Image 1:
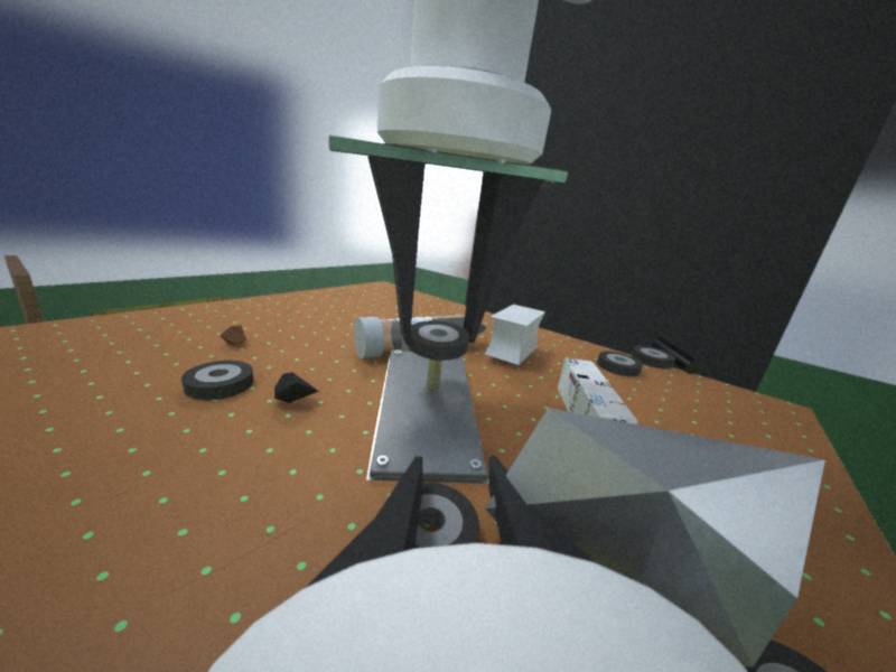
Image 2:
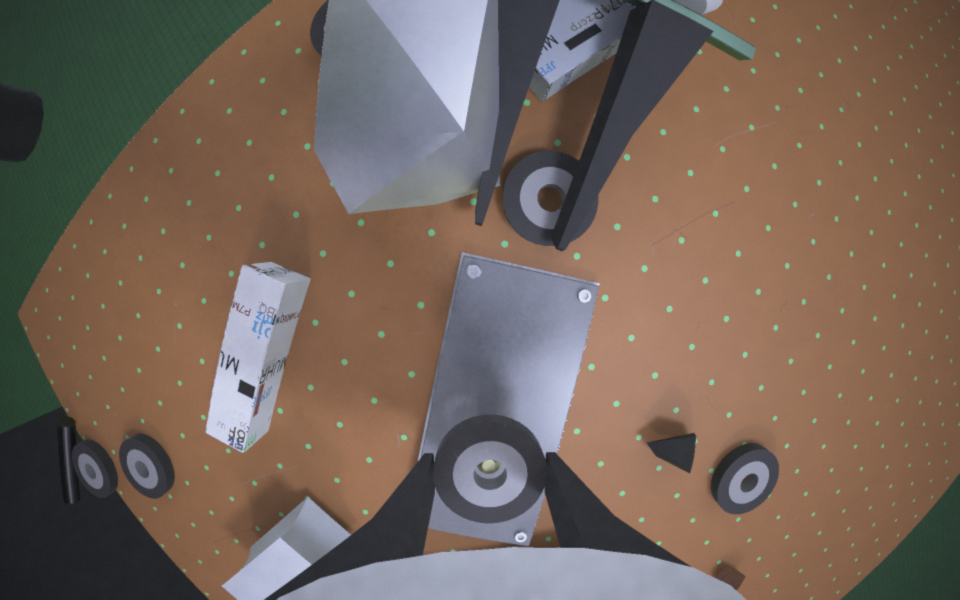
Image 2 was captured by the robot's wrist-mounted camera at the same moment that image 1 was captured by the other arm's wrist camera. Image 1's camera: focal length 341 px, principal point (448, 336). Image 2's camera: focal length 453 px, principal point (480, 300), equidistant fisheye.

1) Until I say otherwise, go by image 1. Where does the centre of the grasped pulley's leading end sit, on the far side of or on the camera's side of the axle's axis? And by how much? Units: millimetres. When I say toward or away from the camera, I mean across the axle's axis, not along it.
camera's side, 0.5 mm
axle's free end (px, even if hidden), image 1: (437, 346)
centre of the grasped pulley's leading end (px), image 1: (437, 345)
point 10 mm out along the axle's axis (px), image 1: (439, 331)
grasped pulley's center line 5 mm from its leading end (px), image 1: (438, 338)
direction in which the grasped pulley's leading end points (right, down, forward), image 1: [-0.11, 0.90, 0.42]
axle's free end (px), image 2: (488, 465)
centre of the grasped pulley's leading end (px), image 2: (489, 464)
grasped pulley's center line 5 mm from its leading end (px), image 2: (489, 470)
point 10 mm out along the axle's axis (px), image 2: (489, 477)
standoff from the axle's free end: 0.3 mm
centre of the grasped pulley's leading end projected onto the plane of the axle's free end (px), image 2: (489, 464)
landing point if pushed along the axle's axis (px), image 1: (437, 346)
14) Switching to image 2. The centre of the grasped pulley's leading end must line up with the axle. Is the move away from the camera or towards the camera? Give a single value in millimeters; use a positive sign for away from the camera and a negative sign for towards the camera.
0.5
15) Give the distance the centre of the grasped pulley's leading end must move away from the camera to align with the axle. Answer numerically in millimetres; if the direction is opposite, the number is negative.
0.5
